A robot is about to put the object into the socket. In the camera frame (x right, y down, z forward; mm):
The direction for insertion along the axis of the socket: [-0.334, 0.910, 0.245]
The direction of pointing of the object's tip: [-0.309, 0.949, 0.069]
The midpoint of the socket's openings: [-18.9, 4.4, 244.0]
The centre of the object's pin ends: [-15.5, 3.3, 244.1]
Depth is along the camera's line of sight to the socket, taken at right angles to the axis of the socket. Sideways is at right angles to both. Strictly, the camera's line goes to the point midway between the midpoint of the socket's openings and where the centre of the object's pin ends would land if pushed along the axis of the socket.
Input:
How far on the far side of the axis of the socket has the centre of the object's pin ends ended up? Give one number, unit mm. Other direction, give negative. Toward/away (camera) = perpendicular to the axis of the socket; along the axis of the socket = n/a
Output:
0.4
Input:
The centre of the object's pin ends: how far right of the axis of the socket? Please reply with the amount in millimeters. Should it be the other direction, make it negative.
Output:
2.8
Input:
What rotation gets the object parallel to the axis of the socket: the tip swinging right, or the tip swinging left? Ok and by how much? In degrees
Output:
Left, 1 degree
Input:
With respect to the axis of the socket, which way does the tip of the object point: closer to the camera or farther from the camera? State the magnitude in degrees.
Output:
Closer, 10 degrees
